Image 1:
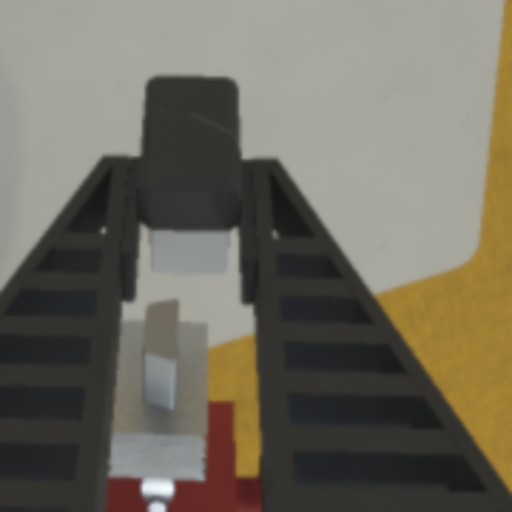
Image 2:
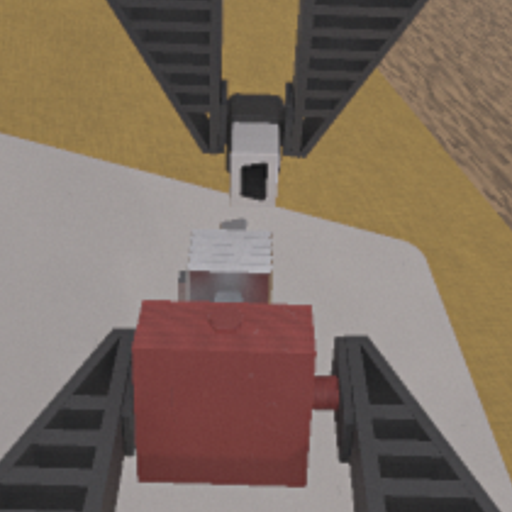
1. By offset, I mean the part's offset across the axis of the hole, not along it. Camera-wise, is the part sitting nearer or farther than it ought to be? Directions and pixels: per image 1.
nearer

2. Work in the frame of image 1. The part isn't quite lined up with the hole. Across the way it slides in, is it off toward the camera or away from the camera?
toward

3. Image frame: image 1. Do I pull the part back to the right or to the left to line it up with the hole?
right

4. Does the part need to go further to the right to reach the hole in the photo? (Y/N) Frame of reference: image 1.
Y

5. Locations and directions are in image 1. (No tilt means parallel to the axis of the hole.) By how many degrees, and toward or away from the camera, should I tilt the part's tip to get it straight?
12 degrees, toward the camera.

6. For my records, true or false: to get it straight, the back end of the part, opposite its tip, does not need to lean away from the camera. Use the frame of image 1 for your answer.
False
